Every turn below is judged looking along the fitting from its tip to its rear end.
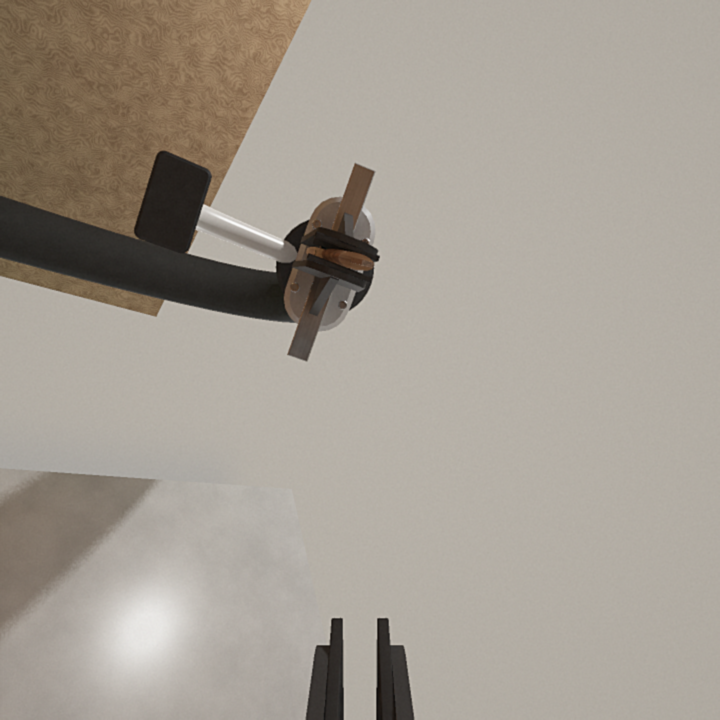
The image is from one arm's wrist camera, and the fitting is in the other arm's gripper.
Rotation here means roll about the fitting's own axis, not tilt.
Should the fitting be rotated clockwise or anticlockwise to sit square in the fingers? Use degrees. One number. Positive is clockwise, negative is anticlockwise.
+6.9
